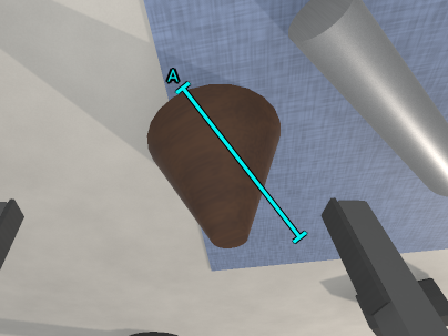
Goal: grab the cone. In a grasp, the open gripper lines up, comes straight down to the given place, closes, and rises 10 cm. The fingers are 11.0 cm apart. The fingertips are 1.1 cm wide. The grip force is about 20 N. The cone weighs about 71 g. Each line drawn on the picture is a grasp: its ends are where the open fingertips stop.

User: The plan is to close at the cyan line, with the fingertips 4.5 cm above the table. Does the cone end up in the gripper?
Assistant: No.
